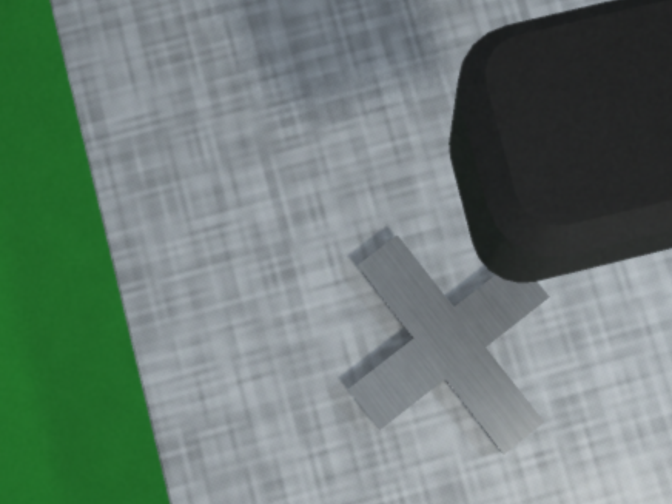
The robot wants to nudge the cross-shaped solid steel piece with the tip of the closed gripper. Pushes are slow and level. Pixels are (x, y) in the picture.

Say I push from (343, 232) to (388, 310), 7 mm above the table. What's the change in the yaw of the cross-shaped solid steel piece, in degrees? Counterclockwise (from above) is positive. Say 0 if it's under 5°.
8
